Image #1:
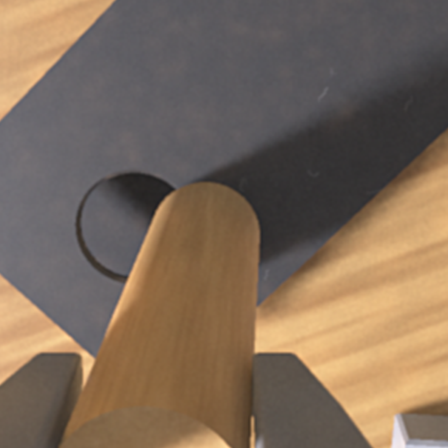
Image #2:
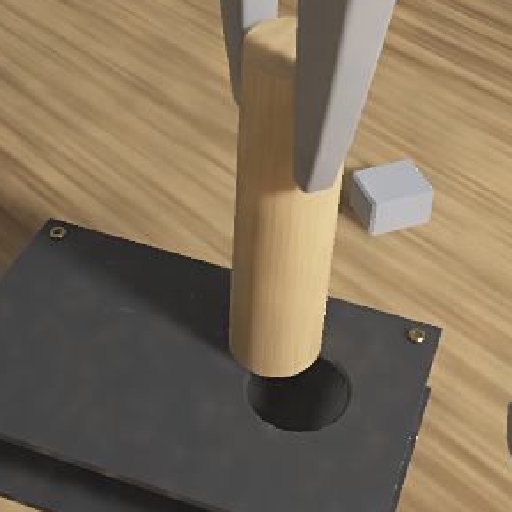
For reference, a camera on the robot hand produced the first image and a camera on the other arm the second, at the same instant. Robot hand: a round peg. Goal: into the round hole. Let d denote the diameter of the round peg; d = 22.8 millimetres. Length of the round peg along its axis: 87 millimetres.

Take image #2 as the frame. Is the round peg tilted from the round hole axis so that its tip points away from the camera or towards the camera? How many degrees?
Away, 1.9°

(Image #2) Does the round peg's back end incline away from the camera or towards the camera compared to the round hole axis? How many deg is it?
Towards, 1.9°

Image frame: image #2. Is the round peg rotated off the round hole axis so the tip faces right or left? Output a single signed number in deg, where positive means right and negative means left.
-1.0

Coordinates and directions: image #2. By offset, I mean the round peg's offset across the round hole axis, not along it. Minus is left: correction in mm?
6.2 mm

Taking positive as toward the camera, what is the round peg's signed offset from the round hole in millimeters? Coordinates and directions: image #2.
-13.6 mm

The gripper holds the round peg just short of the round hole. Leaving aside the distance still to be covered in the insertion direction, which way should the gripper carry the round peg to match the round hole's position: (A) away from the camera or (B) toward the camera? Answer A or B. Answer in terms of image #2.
B
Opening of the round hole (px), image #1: (135, 227)
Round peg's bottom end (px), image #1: (205, 234)
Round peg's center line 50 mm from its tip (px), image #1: (181, 344)
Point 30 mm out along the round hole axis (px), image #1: (115, 284)
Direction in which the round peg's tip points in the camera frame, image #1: [0.05, -0.19, 0.98]
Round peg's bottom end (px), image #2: (274, 339)
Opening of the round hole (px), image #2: (297, 387)
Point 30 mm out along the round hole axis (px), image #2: (304, 296)
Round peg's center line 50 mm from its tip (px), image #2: (287, 188)
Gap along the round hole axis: 0.6 mm
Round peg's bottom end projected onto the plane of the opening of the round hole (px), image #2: (274, 341)
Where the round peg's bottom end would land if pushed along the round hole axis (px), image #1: (205, 233)
